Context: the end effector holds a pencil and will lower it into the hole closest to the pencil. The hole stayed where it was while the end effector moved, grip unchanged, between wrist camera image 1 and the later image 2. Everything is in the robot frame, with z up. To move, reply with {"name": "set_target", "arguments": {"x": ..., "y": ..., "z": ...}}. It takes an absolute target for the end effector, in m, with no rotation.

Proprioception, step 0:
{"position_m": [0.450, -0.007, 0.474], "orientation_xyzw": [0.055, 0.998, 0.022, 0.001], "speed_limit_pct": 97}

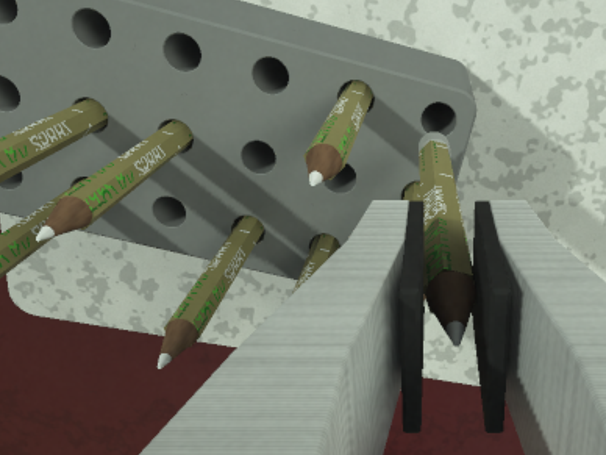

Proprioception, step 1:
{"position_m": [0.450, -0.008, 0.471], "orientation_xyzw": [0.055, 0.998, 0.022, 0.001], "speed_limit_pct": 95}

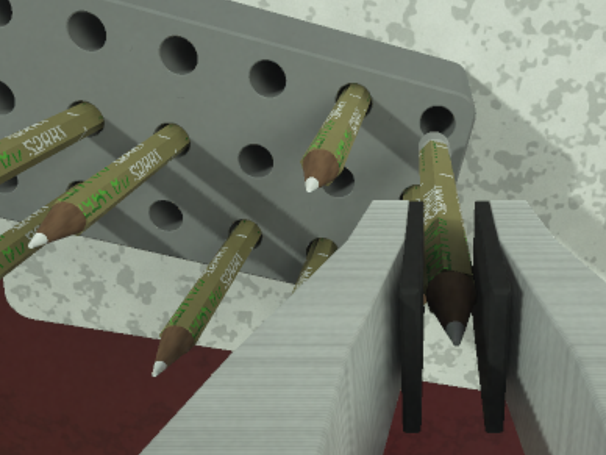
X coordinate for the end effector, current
0.450
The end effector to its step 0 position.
{"name": "set_target", "arguments": {"x": 0.450, "y": -0.007, "z": 0.474}}
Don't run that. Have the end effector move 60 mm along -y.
{"name": "set_target", "arguments": {"x": 0.450, "y": -0.068, "z": 0.471}}
